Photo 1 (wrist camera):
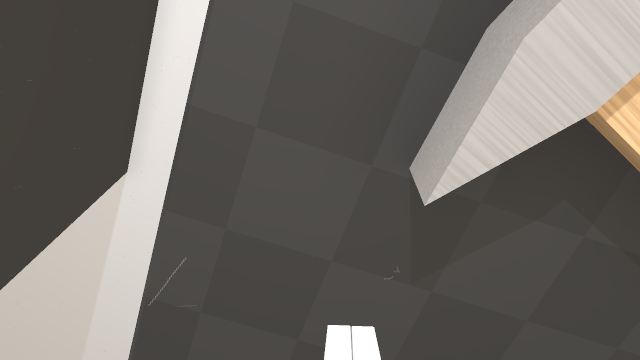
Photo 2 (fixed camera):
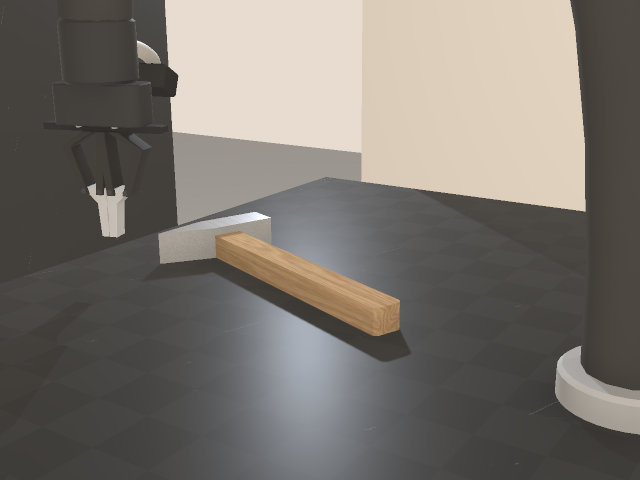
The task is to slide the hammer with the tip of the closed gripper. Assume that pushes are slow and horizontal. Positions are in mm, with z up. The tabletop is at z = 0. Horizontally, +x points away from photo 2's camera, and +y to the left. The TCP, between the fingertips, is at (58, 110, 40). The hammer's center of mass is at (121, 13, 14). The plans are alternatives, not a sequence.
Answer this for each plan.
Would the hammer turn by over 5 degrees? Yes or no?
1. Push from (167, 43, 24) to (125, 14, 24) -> No
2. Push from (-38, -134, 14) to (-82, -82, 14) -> Yes
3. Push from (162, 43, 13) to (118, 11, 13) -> No
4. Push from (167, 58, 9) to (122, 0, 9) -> Yes
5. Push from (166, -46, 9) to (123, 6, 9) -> No
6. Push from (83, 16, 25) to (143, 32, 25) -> Yes
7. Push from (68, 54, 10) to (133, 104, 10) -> Yes
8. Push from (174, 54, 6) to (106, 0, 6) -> No
